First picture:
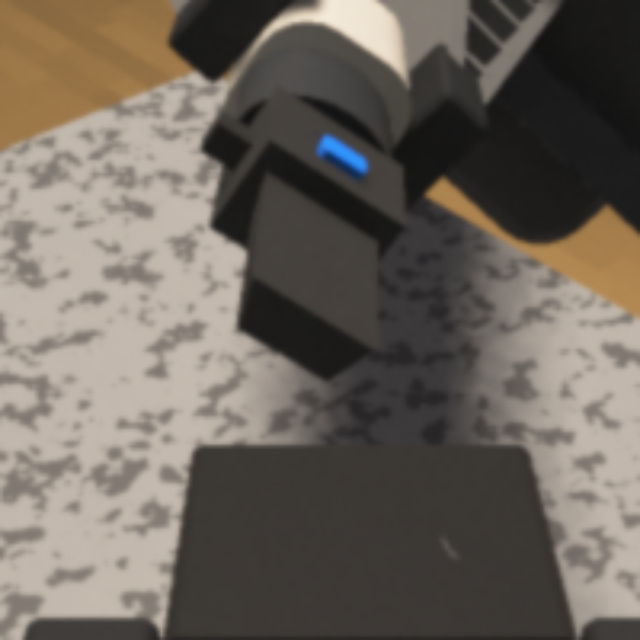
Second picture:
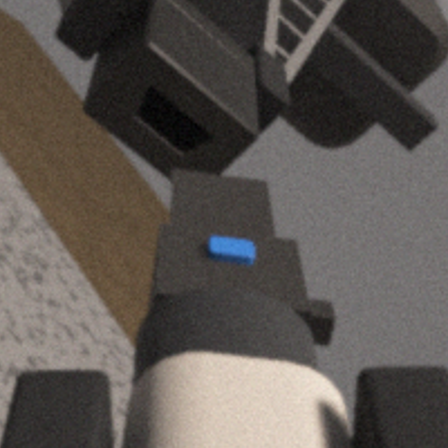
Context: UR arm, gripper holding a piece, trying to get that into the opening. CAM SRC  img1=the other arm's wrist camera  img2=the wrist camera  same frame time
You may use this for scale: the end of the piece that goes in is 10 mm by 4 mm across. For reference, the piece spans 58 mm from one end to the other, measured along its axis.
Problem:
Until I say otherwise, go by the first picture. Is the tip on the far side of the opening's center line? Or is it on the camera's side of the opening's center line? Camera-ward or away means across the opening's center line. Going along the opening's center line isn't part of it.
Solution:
Camera's side
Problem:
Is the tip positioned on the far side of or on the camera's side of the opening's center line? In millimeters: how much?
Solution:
Camera's side, 4.4 mm
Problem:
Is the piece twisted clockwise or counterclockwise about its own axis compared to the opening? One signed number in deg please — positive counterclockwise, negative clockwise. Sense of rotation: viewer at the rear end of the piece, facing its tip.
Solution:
34
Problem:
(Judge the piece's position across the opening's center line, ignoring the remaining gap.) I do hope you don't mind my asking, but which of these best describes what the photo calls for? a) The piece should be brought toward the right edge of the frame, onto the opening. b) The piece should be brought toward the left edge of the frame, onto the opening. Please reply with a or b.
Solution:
a
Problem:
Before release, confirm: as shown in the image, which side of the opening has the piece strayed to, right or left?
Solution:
Left
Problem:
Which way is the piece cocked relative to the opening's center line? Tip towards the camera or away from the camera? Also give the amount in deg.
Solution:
Away, 4 degrees
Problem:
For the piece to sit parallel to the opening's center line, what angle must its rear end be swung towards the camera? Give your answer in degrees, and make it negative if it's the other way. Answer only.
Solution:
-4
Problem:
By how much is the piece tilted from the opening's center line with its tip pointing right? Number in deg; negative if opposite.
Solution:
-1
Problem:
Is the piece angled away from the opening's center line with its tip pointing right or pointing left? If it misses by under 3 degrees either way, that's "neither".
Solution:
neither
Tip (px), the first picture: (298, 335)
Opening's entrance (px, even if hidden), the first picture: (359, 536)
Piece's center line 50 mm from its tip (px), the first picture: (318, 79)
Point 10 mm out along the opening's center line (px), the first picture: (355, 450)
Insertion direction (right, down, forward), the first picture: [0.00, 0.45, -0.89]
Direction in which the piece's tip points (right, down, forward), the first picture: [-0.02, 0.51, -0.86]
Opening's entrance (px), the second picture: (170, 124)
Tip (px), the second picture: (216, 191)
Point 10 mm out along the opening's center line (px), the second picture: (166, 163)
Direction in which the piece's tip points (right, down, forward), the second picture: [0.01, -0.44, 0.90]
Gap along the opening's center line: 17.5 mm
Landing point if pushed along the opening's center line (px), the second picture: (217, 118)
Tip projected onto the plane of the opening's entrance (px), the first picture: (294, 468)
